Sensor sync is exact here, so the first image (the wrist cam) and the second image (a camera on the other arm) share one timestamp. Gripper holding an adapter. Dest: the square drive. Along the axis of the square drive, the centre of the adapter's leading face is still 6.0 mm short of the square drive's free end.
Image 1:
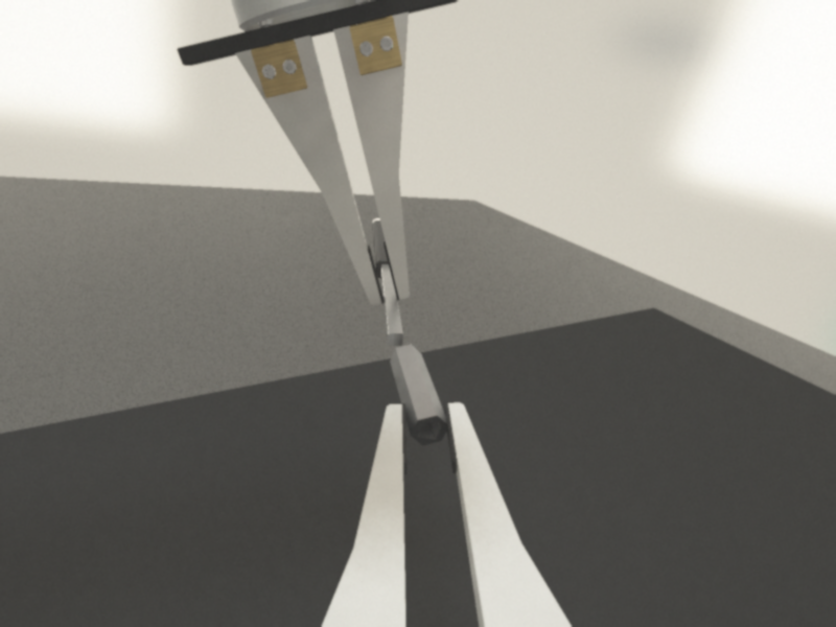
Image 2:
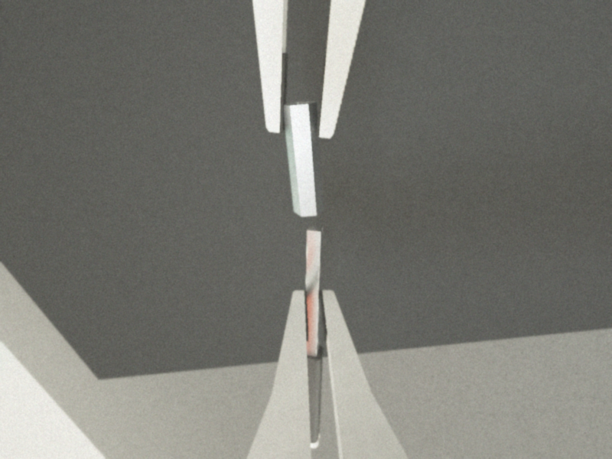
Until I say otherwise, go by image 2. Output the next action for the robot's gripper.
Swing the adapter's tail end 5° right, pivoting on its leading end. Twist it 19° counterclockwise, as seen from its tail end. Move the adapter 3.0 mm right and 5.9 mm toward the camera. Then push it straight on.
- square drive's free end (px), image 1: (395,339)
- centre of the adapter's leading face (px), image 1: (405,357)
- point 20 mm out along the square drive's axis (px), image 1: (398,366)
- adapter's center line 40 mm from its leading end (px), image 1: (425,416)
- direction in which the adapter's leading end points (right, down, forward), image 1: [-0.18, -0.46, 0.87]
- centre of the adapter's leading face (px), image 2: (308,211)
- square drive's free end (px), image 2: (315,228)
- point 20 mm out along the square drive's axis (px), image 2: (316,186)
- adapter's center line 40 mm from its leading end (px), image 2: (301,122)
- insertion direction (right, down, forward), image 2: [0.00, 0.90, 0.44]
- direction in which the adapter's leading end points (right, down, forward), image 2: [0.09, 0.89, 0.45]
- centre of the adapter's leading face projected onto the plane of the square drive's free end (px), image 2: (308,222)
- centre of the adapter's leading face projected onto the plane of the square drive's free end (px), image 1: (404,349)
